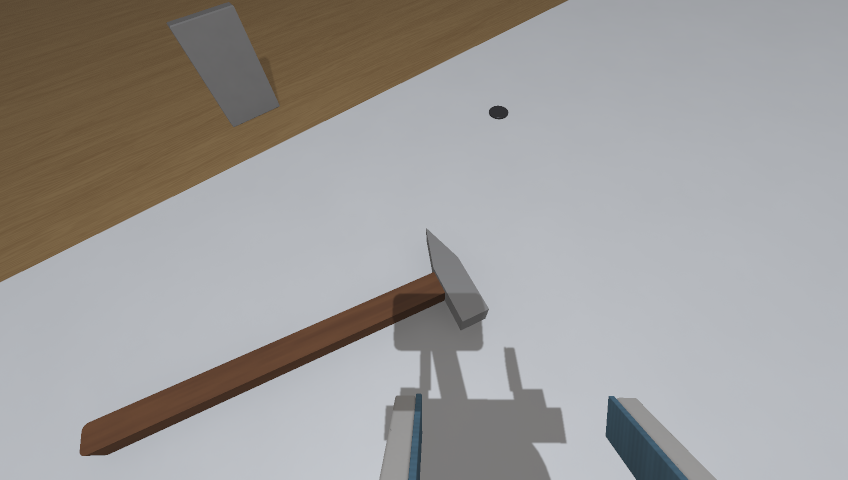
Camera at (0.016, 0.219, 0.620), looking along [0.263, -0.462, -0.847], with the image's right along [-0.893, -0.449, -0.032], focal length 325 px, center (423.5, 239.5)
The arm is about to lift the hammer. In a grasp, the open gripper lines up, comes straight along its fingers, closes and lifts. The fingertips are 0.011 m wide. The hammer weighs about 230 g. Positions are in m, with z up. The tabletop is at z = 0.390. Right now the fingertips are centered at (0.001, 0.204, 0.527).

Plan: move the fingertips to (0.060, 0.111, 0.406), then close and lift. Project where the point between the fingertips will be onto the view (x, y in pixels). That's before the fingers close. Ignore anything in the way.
(445, 260)

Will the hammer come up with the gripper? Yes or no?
Yes
